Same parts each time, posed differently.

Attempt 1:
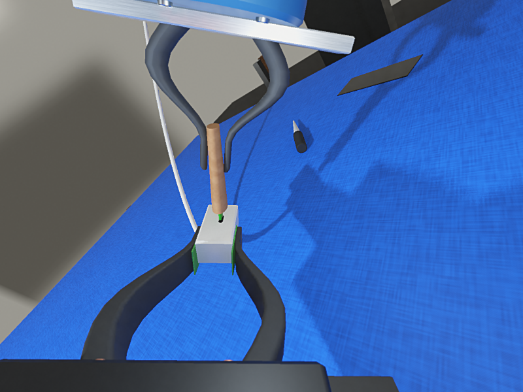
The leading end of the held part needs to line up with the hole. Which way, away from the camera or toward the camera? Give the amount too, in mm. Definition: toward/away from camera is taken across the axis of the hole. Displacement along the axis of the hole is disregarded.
0.4 mm toward

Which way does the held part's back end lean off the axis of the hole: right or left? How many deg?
0°

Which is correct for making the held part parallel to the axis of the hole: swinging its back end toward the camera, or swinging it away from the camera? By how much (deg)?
0°
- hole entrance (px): x=221, y=218
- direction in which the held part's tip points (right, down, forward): [-0.01, 0.86, 0.51]

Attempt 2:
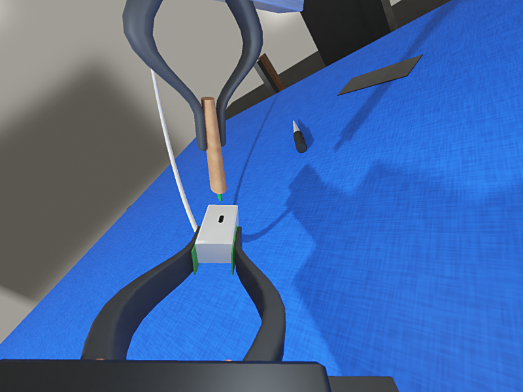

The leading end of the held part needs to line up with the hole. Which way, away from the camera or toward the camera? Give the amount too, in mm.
1.5 mm toward

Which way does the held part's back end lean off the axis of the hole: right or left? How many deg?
2° left

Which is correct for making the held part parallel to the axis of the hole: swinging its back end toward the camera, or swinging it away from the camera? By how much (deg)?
0°
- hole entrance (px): x=221, y=218
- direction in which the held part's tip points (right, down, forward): [0.02, 0.86, 0.51]

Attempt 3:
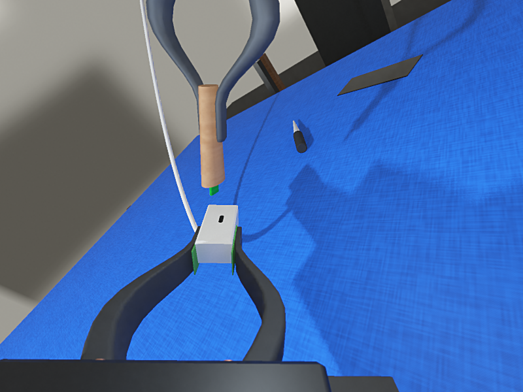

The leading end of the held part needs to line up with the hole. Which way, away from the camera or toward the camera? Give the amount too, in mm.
2.7 mm away

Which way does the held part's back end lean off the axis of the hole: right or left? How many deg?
2° right

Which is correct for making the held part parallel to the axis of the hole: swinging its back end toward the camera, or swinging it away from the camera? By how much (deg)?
2° away
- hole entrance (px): x=221, y=218
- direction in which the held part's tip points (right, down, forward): [-0.06, 0.85, 0.53]

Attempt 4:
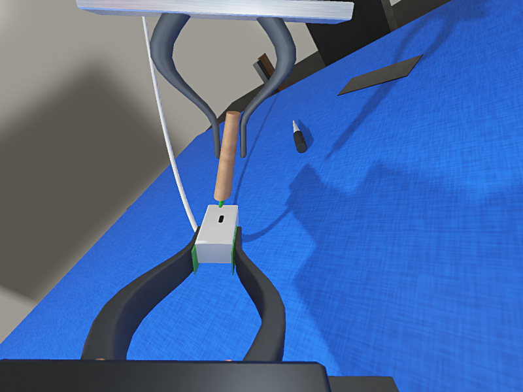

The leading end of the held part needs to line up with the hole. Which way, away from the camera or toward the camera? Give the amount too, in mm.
4.2 mm toward

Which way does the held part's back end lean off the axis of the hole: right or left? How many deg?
10° right

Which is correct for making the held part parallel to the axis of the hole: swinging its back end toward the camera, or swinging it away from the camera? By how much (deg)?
0°
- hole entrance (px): x=221, y=218
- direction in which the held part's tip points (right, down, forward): [-0.19, 0.86, 0.47]
